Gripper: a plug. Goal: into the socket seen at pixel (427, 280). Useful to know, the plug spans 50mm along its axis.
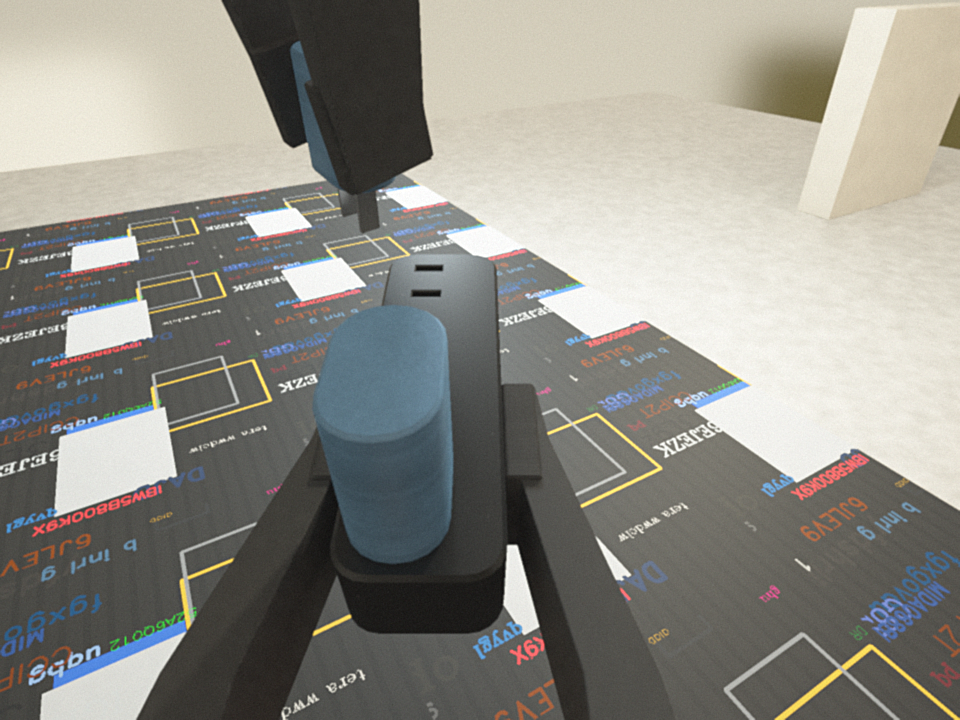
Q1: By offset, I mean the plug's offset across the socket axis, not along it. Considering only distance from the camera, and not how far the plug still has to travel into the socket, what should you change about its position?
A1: Move it closer to the camera
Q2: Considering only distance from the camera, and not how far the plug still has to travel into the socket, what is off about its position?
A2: It is too far from the camera
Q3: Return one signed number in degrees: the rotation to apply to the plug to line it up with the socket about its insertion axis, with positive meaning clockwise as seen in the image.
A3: 36
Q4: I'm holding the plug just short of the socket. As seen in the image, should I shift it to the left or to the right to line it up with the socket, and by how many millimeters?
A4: To the right, 18 mm
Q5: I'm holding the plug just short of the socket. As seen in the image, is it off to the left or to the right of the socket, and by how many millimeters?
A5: To the left, 18 mm
